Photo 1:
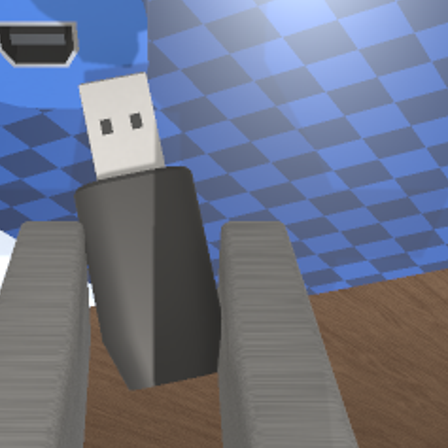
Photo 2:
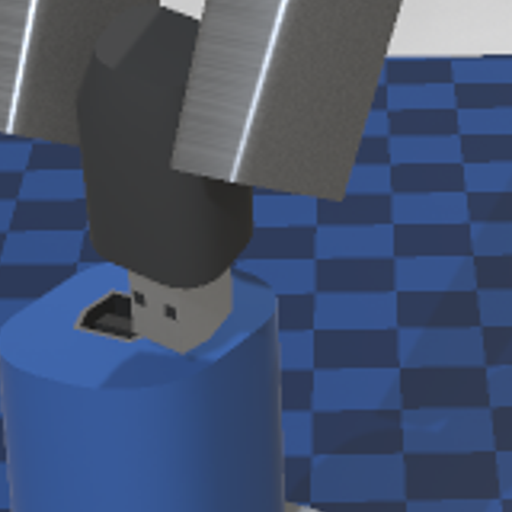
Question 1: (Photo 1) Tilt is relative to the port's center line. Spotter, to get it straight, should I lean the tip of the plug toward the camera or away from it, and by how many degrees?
Away from the camera, 17°
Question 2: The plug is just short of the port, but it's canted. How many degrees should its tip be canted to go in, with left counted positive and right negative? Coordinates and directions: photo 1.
-13°
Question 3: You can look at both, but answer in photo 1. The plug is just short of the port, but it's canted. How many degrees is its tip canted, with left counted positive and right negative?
+13°
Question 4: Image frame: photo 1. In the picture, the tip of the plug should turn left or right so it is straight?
right
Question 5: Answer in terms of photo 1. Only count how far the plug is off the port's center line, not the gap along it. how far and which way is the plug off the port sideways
9.1 mm right
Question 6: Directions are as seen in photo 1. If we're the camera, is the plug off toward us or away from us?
away from us
